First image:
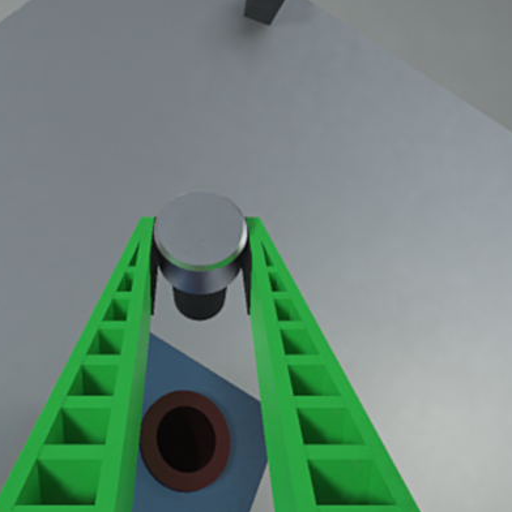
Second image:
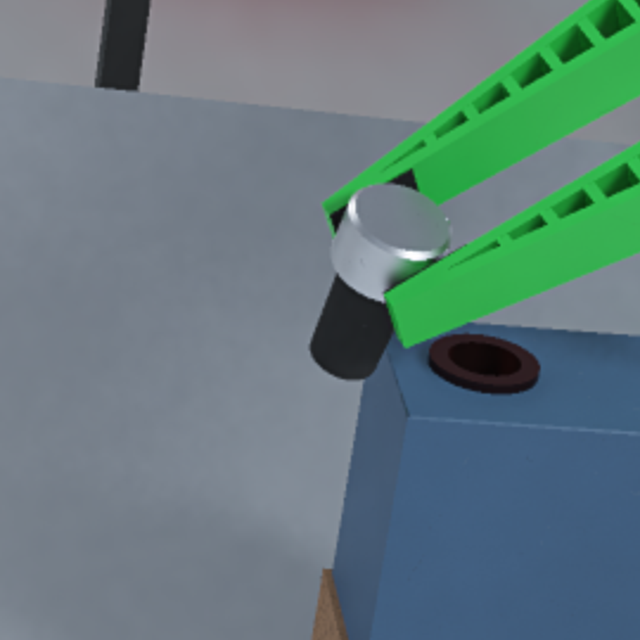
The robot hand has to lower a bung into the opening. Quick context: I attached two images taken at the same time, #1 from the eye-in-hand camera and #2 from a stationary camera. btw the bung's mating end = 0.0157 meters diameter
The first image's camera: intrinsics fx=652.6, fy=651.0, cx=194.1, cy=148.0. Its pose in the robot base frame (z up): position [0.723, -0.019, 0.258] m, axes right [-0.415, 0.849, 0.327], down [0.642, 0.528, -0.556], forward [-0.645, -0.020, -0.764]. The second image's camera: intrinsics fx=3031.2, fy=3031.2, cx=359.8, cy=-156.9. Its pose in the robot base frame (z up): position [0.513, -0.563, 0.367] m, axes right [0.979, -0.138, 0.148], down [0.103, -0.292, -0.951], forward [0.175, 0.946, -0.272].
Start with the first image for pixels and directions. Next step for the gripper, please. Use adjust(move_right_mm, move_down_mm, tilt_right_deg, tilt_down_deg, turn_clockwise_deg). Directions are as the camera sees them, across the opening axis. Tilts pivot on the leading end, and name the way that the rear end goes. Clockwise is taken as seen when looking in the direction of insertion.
adjust(-1.8, 36.6, 19, 1, 0)
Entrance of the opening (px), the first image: (186, 438)
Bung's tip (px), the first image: (199, 296)
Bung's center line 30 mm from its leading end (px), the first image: (200, 245)
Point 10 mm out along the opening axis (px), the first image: (199, 429)
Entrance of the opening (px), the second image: (484, 358)
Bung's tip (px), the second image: (343, 354)
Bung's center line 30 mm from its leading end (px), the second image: (388, 249)
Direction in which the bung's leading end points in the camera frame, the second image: [-0.31, 0.80, 0.52]
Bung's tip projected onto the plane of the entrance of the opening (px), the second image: (339, 378)
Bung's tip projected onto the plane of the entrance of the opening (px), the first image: (193, 303)
